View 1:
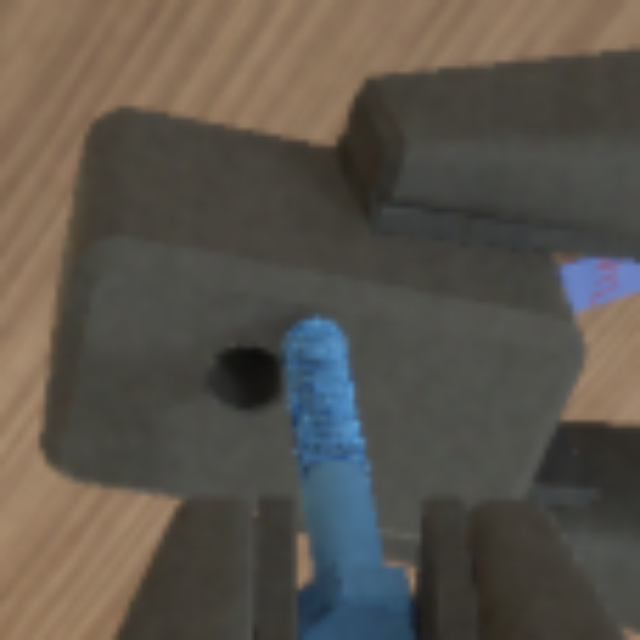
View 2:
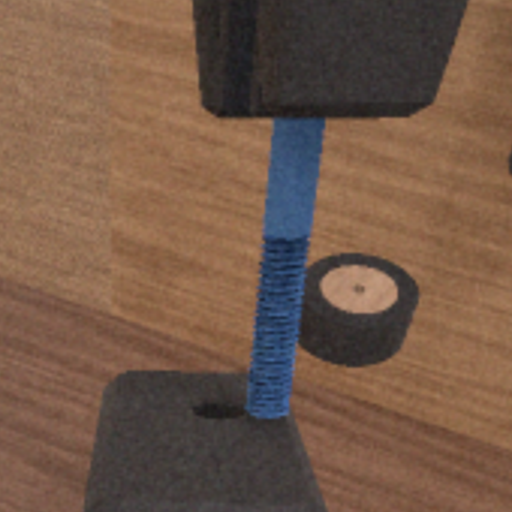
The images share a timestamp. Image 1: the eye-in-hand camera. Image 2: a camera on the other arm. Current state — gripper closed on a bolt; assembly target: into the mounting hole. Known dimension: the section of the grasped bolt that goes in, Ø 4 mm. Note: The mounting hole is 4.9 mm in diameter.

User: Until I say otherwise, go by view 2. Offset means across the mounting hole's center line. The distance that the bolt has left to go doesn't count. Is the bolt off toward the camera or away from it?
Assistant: toward
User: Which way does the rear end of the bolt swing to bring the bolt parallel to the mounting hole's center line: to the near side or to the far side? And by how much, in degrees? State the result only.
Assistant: Far side, 1°
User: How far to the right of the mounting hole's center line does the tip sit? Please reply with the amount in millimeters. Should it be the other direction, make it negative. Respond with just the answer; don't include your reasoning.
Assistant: +5
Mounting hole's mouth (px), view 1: x=246, y=381
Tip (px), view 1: x=313, y=344
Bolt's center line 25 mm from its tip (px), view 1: x=353, y=604
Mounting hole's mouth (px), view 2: x=217, y=408
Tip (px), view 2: x=266, y=410
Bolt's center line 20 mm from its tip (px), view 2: x=294, y=162
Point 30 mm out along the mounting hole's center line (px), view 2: x=251, y=21
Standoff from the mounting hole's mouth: 1 mm
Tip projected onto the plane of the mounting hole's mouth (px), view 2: x=265, y=422
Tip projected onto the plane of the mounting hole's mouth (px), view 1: x=312, y=334
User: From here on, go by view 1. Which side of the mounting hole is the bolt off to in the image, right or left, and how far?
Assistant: Right, 4 mm
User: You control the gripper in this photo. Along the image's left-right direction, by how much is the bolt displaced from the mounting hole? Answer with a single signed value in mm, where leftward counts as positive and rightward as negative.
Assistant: -4 mm
